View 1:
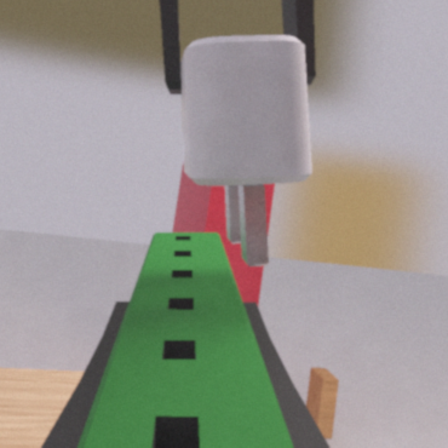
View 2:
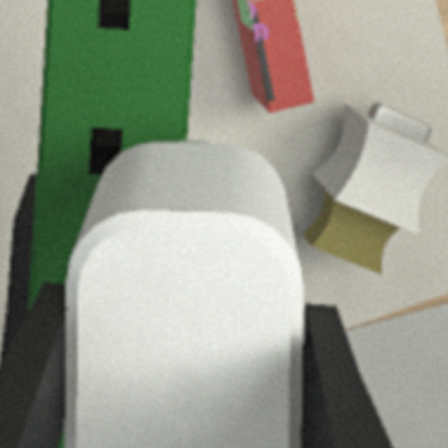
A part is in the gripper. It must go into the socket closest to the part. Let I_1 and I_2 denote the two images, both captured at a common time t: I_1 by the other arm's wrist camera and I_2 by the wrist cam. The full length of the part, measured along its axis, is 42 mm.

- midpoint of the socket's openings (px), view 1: (181, 287)
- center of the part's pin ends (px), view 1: (245, 251)
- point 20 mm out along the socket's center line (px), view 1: (181, 188)
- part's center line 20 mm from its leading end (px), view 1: (240, 154)
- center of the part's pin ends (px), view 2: (193, 239)
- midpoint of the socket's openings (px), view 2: (100, 226)
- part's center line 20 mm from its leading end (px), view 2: (189, 301)
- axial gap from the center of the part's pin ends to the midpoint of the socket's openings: 7.0 mm
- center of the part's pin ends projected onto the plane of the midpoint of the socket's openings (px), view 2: (192, 222)
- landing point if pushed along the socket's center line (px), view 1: (245, 285)

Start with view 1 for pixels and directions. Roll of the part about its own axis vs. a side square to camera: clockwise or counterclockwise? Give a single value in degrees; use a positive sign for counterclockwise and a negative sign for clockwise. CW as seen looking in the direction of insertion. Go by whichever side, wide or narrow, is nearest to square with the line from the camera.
8.8

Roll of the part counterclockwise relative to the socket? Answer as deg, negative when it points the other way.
3.1

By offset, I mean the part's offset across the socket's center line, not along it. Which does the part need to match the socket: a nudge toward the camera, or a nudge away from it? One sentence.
It needs a nudge toward the camera.

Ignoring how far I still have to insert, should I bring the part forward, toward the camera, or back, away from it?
I should bring it forward.

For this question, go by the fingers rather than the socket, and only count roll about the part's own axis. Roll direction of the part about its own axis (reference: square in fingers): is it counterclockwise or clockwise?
counterclockwise

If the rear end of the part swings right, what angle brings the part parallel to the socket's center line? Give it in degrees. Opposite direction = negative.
2.3

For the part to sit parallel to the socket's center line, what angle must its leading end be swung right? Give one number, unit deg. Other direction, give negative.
-2.3

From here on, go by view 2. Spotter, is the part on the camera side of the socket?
Yes
